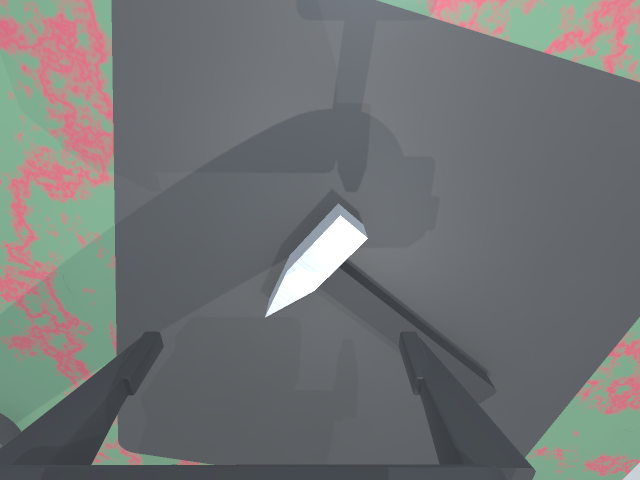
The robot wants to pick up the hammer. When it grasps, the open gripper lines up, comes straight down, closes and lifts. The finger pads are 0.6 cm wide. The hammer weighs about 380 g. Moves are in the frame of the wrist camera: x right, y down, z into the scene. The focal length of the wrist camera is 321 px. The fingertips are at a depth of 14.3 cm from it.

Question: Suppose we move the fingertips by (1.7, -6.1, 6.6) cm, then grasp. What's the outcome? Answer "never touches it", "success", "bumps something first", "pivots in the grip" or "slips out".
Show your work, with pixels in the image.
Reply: Open fingertips: (238, 214) and (399, 214)
Their height above the table: 1.6 cm
Way in: clear.
The fingers overlap it by 0.8 cm from their tips.
They meet a corner or a slope.
That's too steep for friction to hold.
Answer: slips out

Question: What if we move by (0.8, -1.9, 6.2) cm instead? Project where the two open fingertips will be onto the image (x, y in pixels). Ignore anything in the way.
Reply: (223, 280) and (387, 280)

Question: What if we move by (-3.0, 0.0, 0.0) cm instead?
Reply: (94, 339) and (331, 339)
